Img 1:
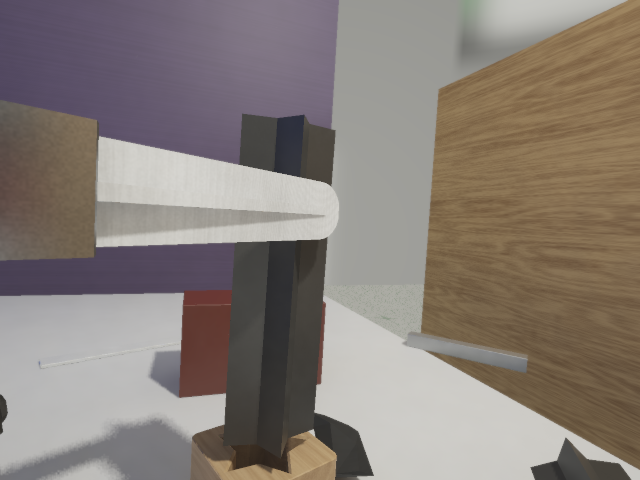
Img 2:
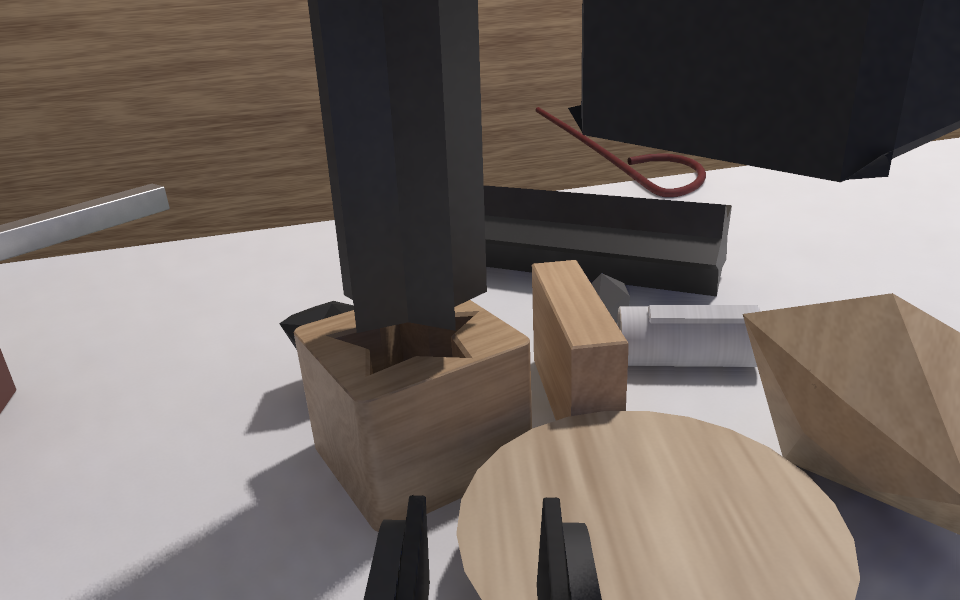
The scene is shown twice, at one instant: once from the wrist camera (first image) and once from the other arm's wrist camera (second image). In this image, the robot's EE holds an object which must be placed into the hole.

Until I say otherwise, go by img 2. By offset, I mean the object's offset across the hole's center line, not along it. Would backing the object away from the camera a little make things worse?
Yes
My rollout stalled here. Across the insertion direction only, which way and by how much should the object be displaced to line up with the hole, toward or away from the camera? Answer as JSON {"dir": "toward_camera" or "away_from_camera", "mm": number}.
{"dir": "toward_camera", "mm": 1}
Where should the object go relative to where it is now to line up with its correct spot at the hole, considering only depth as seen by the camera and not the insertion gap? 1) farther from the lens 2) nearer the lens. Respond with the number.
2
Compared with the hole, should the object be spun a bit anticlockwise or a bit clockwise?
anticlockwise
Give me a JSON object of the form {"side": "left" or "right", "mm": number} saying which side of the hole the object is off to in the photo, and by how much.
{"side": "right", "mm": 2}
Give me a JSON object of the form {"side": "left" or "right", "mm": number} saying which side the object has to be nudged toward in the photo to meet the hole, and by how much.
{"side": "left", "mm": 2}
